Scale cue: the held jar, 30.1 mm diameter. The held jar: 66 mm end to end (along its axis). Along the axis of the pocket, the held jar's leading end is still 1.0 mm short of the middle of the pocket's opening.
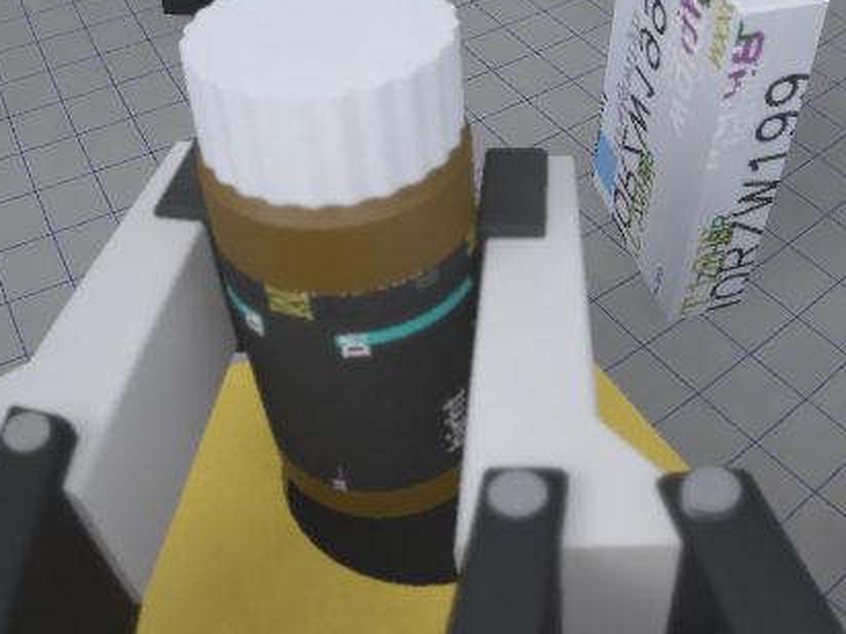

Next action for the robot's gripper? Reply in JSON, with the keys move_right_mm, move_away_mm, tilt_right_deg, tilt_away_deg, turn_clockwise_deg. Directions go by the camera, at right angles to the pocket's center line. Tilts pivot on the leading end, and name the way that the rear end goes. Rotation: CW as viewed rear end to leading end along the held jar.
{"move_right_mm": 4.6, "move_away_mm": -4.5, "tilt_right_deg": 2, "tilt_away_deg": -3, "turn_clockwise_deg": 0}

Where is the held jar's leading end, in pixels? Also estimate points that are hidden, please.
x=385, y=439

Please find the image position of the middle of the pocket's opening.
x=422, y=465

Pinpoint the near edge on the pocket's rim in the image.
x=443, y=585

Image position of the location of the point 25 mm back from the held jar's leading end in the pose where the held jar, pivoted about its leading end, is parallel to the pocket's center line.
x=369, y=325

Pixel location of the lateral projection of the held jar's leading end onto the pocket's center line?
x=422, y=461

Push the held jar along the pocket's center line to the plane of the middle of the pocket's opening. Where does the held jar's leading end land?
x=386, y=442
